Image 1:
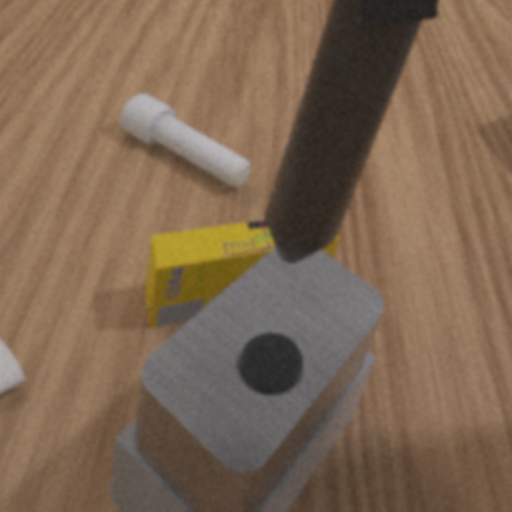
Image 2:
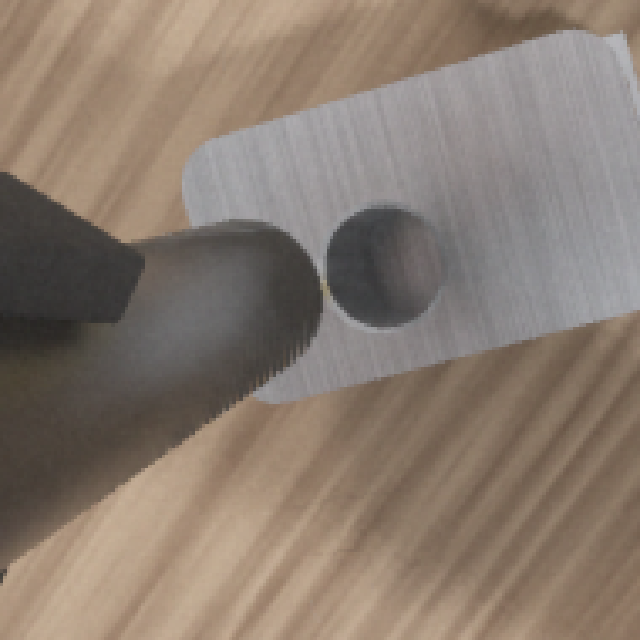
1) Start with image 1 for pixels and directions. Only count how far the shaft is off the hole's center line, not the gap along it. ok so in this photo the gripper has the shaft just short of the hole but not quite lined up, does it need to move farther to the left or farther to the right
farther to the right

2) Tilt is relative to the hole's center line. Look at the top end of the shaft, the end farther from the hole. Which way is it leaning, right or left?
Right

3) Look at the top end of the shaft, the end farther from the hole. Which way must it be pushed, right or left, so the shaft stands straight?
Left

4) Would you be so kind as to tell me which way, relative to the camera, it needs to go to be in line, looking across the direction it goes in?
Away from the camera
